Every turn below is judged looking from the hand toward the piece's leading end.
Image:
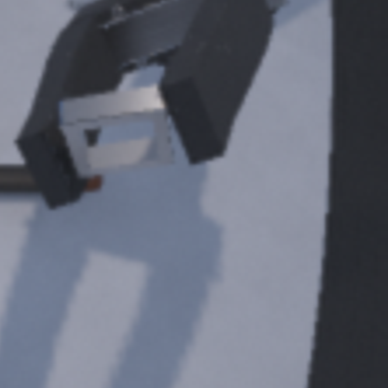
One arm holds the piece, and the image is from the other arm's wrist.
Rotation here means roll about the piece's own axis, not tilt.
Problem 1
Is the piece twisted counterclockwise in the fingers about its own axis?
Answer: yes

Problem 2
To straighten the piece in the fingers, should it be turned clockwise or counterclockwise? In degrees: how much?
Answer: clockwise, 18°
